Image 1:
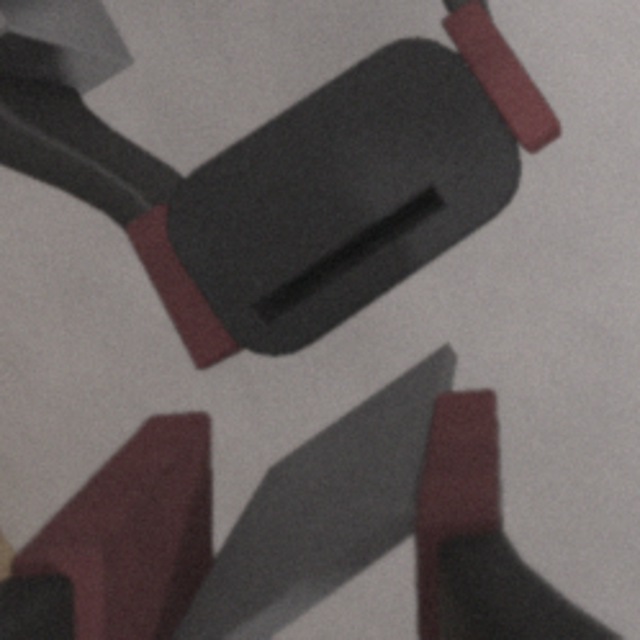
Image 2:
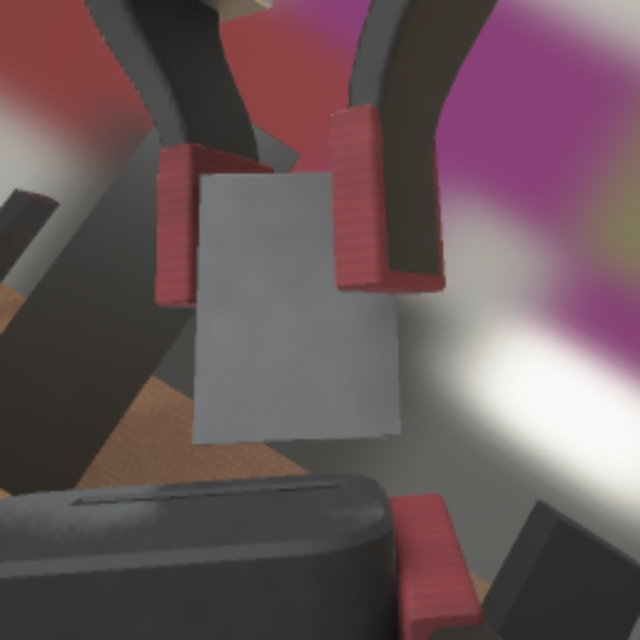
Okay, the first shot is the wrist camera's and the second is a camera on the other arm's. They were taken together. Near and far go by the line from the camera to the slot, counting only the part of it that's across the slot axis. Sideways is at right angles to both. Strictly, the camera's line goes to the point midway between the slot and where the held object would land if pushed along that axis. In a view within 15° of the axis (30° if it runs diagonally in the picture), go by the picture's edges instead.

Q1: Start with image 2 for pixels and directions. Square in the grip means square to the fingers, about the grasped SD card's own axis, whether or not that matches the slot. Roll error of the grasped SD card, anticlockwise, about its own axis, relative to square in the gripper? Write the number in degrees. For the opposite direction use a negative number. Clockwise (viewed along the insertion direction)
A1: 32
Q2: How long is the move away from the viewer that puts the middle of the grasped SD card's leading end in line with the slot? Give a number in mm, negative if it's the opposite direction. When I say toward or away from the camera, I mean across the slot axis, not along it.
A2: -14.5
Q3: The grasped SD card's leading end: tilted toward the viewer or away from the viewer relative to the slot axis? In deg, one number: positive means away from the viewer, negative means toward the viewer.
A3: 0
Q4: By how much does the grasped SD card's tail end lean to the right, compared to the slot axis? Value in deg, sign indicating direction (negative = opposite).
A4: 1
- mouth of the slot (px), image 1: [349, 256]
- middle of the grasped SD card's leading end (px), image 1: [365, 410]
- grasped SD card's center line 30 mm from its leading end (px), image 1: [285, 597]
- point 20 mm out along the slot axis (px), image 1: [305, 308]
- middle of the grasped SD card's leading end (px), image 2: [298, 439]
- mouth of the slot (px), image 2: [211, 492]
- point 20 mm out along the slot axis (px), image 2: [212, 281]
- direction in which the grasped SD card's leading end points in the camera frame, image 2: [0.03, 0.98, -0.22]
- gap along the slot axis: 2.0 mm
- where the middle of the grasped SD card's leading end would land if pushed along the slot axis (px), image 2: [298, 457]
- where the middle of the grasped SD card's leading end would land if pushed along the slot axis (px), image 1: [368, 403]
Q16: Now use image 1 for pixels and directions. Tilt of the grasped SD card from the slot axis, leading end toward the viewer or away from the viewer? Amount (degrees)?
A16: toward, 1°
